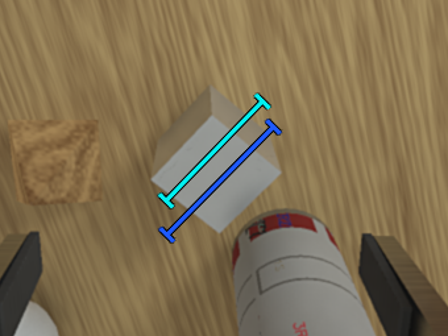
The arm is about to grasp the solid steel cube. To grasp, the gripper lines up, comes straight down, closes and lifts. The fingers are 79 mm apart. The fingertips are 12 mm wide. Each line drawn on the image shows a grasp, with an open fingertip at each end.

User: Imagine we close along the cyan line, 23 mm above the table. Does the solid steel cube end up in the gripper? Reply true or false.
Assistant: true
